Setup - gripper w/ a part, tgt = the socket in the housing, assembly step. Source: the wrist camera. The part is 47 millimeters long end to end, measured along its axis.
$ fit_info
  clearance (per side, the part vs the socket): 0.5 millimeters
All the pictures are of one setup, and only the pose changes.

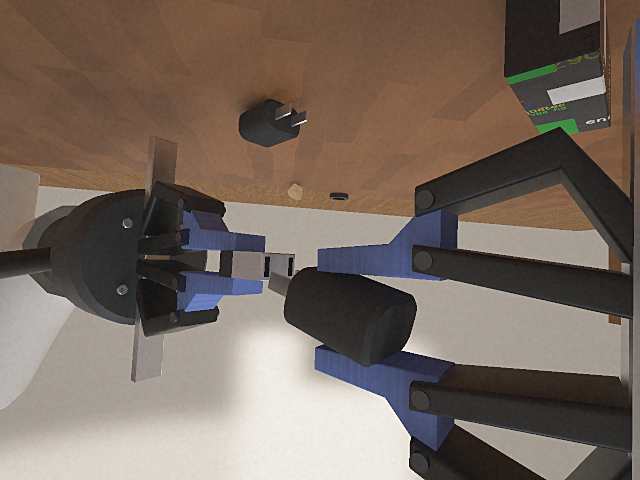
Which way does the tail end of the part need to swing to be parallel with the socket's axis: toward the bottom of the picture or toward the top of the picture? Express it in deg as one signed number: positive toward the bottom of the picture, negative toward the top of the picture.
-14

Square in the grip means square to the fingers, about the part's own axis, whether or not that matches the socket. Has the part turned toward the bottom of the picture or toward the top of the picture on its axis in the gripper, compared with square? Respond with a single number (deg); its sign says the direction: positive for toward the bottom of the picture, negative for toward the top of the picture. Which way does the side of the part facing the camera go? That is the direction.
0

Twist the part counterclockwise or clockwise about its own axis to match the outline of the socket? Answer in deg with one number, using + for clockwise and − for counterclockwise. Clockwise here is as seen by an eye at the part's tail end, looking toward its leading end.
2

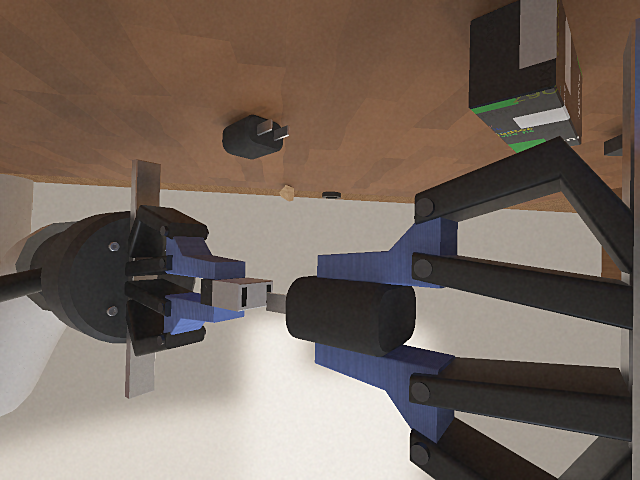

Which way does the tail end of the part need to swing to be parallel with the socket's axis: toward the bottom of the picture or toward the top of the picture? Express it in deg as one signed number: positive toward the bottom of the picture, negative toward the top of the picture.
1

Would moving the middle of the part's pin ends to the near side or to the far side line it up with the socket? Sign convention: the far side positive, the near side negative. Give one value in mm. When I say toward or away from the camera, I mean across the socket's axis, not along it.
-0.4

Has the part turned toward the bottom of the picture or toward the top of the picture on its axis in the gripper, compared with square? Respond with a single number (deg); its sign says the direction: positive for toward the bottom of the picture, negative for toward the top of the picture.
0

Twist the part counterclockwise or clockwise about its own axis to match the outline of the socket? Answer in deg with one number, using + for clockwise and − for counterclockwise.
0

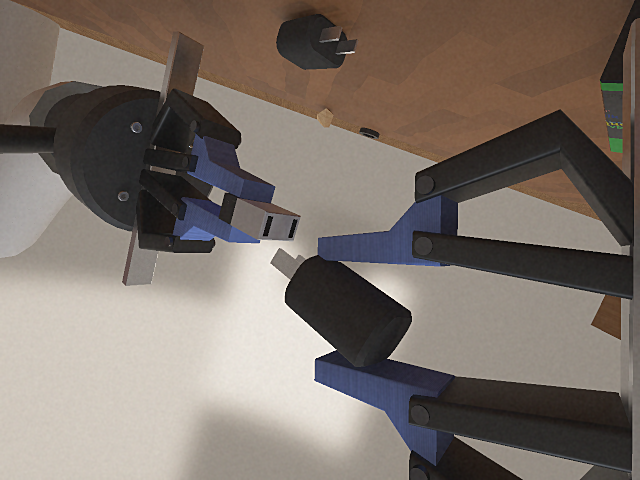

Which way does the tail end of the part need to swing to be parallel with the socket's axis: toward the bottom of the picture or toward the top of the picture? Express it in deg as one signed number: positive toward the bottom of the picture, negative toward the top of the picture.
-8

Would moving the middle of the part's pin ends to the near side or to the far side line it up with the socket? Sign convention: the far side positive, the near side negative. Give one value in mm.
-6.8

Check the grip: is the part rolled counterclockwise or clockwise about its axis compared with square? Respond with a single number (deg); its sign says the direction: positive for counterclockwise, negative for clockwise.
-12

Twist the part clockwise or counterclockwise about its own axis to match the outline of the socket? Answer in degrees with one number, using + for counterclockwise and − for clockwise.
13

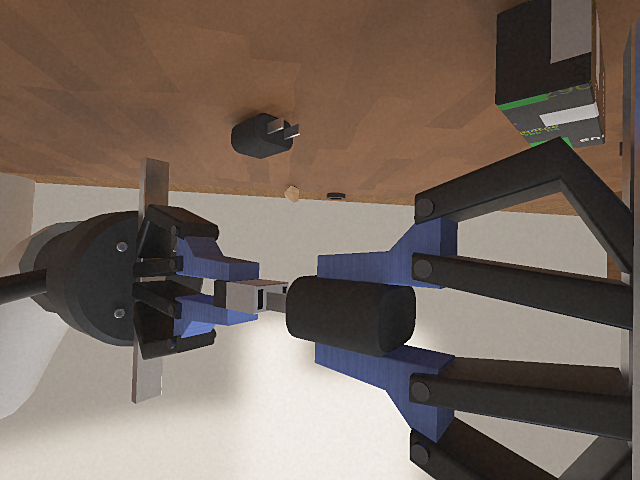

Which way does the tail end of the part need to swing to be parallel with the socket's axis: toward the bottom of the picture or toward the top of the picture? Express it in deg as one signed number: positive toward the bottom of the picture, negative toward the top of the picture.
0

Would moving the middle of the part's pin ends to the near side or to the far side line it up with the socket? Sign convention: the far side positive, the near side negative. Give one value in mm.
0.0

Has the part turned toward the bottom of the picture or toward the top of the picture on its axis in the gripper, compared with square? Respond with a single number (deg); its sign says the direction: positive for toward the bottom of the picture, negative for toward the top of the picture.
0

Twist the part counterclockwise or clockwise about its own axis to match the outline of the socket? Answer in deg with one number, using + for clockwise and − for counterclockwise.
0

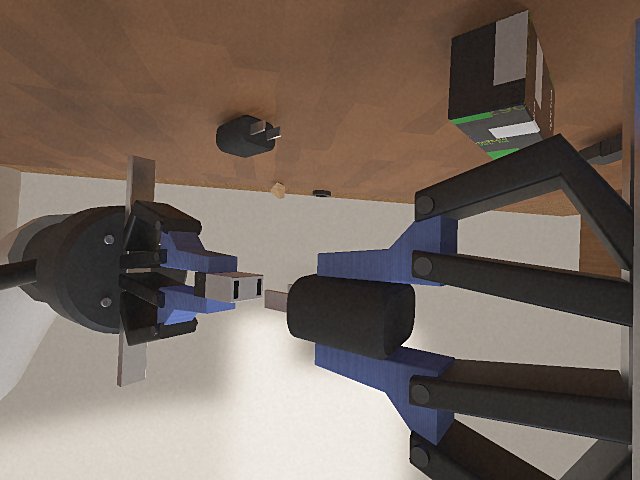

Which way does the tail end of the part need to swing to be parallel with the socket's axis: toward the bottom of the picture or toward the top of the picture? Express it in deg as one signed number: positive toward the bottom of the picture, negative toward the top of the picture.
-1

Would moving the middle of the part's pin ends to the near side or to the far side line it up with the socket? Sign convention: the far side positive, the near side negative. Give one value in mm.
5.0

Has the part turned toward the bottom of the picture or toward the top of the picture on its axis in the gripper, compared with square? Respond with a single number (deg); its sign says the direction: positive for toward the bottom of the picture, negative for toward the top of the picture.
4

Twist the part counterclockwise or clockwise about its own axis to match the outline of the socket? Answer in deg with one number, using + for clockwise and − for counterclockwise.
4

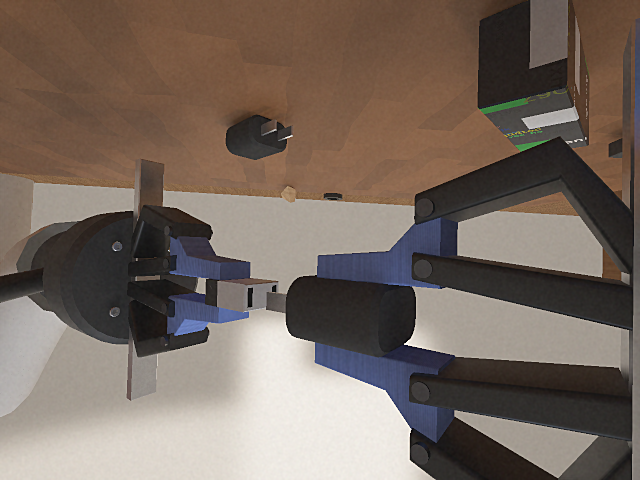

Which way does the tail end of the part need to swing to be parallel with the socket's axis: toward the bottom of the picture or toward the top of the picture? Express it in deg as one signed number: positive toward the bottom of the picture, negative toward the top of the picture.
0

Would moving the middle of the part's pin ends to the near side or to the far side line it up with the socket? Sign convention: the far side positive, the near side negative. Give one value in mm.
0.0

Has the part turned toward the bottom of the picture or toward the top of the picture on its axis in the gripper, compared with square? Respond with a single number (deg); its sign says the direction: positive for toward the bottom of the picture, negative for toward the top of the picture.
0

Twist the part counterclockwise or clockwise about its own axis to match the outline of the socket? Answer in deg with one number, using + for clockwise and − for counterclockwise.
0

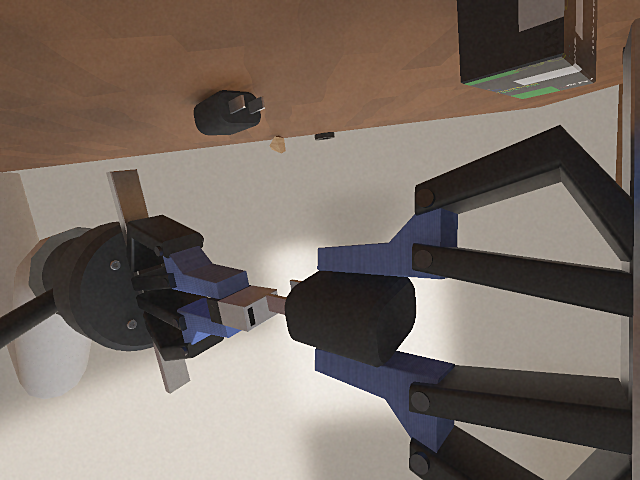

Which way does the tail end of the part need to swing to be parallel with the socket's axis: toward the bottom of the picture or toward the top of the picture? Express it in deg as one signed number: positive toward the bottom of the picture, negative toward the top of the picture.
-2

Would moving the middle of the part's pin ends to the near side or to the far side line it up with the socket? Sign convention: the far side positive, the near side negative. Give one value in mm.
3.3

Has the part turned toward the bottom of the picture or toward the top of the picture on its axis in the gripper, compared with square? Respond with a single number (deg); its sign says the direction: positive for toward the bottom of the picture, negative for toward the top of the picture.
20

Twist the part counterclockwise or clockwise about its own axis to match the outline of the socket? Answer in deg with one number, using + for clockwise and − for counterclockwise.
3

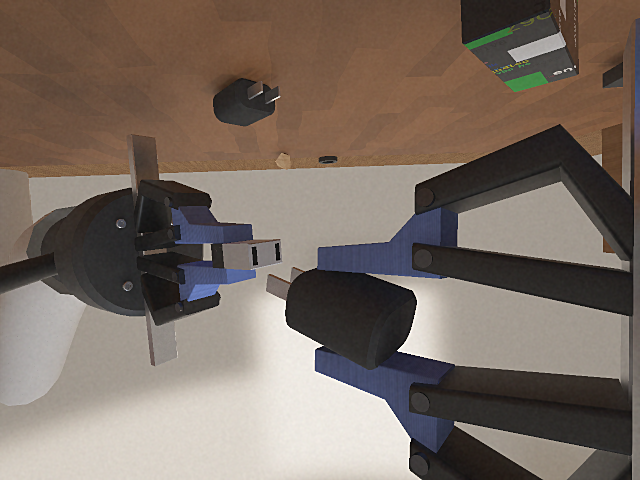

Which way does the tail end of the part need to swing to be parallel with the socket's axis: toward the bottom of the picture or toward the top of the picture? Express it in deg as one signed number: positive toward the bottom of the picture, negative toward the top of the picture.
-15

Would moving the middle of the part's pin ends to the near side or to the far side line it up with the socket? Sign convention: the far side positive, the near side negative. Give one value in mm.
4.5

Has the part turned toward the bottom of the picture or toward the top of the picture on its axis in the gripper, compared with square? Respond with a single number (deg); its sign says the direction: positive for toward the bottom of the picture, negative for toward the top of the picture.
9

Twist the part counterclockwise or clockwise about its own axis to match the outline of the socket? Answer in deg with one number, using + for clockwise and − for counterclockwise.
2
